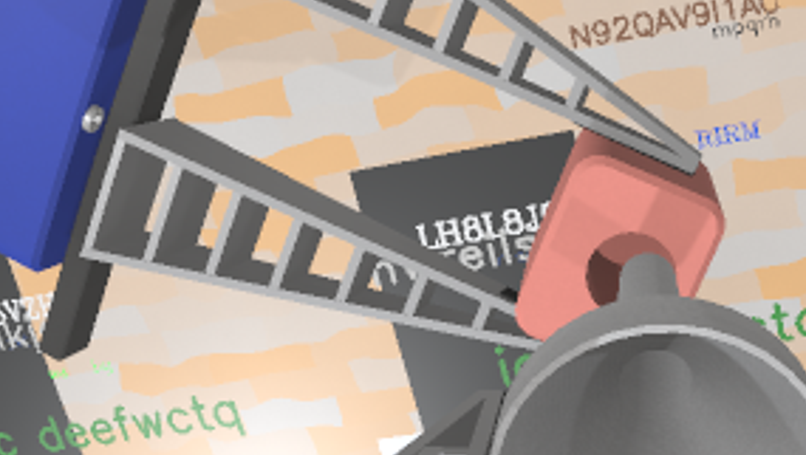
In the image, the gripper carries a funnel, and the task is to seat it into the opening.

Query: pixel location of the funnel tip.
(647, 280)

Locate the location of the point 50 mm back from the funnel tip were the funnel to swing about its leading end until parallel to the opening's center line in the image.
(656, 392)

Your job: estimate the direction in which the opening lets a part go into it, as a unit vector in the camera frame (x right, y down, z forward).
[0.03, -0.24, 0.97]

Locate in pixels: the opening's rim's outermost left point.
(586, 278)

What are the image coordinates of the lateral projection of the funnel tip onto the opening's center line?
(631, 283)

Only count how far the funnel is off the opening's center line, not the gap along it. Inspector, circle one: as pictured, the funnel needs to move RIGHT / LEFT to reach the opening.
Left

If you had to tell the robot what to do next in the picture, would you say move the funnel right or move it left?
I'd say move it left.

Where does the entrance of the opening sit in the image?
(631, 276)

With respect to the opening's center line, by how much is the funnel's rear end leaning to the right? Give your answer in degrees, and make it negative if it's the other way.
0

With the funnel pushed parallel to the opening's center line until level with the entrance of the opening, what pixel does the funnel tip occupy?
(647, 273)

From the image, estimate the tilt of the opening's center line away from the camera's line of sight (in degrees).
16 degrees

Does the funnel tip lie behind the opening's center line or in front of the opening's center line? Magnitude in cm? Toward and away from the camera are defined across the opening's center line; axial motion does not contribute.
in front, 0.04 cm

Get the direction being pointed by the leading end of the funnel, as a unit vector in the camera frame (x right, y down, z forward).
[0.03, -0.24, 0.97]
